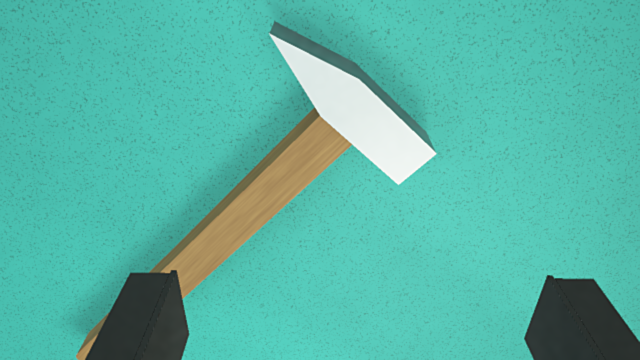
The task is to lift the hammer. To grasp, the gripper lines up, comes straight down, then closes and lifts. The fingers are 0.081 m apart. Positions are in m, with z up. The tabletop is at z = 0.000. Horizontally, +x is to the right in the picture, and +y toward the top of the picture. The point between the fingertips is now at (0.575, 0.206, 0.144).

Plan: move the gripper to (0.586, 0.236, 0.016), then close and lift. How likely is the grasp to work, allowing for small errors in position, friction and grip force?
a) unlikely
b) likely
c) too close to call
c
